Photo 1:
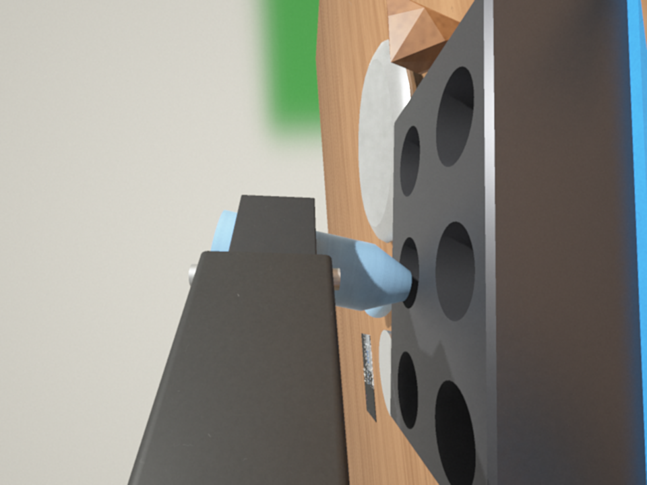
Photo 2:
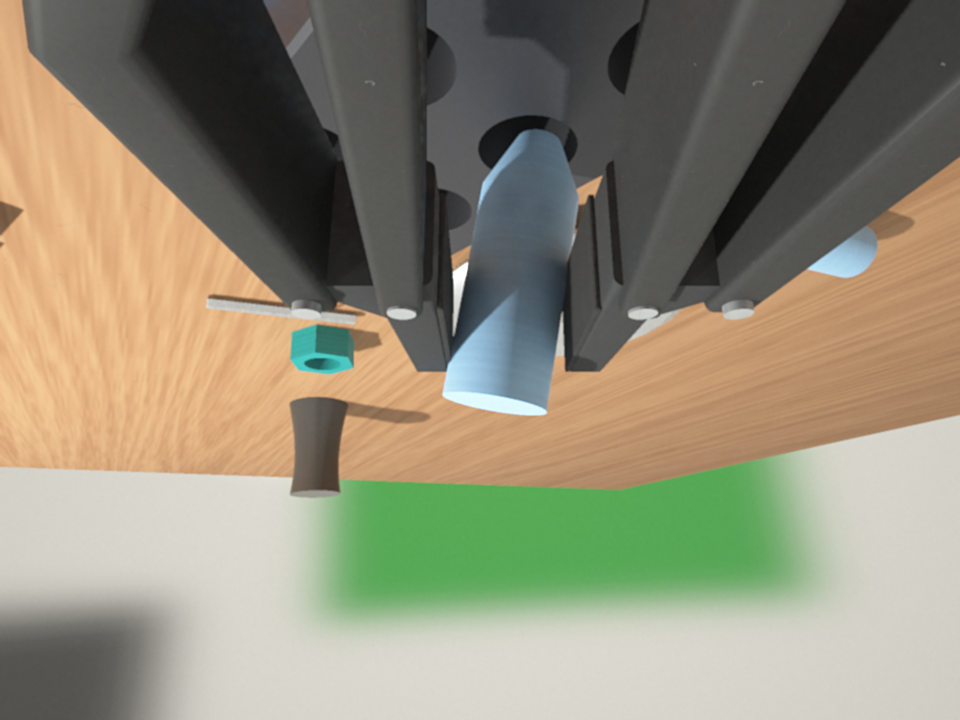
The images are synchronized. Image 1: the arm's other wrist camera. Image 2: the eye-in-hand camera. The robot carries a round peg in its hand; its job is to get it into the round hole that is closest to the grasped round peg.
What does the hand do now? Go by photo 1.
Swing the round peg's rear end 10 deg toward the bottom of the picture and 4 deg to the far side, pivoting on its tip. Shift the round peg 4.5 mm toward the top of the picture and 0.8 mm to the far side. Then slide it straight in.
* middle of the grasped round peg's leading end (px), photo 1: [405, 285]
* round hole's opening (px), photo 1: [408, 272]
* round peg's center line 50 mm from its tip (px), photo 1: [262, 254]
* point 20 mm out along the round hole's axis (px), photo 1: [351, 270]
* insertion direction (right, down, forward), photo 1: [1.00, 0.03, 0.07]
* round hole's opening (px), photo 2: [527, 149]
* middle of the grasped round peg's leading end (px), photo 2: [539, 143]
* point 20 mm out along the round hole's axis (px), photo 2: [529, 219]
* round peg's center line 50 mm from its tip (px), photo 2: [505, 339]
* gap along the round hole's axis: 1.2 mm
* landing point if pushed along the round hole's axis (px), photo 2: [538, 139]
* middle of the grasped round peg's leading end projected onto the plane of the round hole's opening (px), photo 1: [408, 285]
